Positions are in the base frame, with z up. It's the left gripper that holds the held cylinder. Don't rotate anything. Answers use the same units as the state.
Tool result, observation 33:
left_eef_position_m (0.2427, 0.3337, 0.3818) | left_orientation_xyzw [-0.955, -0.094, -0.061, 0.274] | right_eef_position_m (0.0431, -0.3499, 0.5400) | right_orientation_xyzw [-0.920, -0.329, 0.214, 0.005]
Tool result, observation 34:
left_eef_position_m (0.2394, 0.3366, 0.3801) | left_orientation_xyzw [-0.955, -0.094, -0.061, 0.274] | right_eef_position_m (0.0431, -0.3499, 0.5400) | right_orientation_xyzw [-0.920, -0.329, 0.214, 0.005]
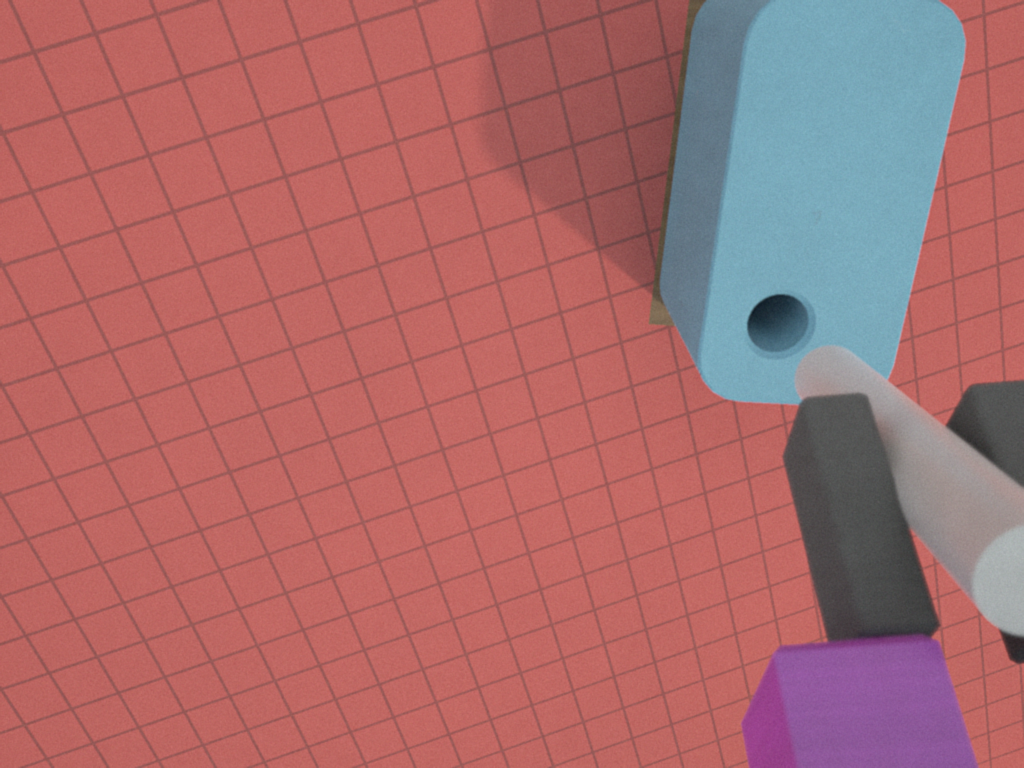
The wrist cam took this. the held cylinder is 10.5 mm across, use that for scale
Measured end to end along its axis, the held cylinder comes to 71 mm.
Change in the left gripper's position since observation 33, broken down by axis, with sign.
(-0.0033, 0.0029, -0.0017)
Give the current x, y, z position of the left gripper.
(0.2394, 0.3366, 0.3801)
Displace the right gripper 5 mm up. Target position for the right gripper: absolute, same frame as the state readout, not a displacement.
(0.0431, -0.3499, 0.5450)
